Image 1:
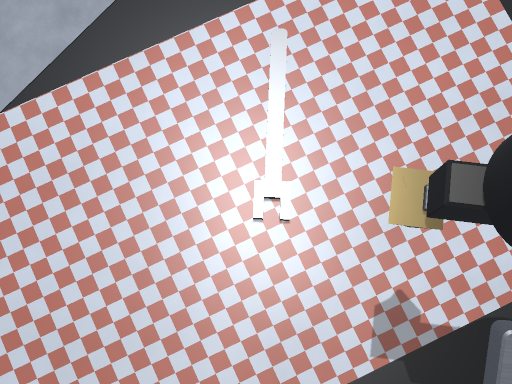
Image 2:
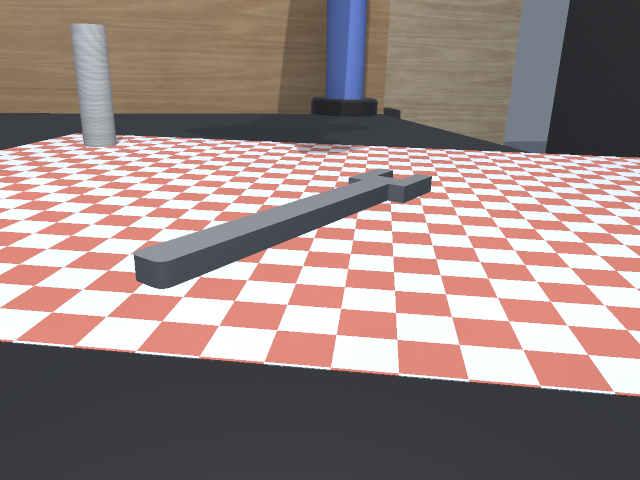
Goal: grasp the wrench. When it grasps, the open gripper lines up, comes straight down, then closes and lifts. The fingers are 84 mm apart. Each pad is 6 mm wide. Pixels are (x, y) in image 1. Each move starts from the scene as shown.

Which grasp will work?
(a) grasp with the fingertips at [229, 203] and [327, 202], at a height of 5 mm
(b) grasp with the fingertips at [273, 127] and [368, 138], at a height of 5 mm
(a)

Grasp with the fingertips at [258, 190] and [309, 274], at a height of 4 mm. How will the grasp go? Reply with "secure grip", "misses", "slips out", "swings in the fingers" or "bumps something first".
bumps something first

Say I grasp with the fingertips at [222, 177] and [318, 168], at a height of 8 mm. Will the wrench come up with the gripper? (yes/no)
no
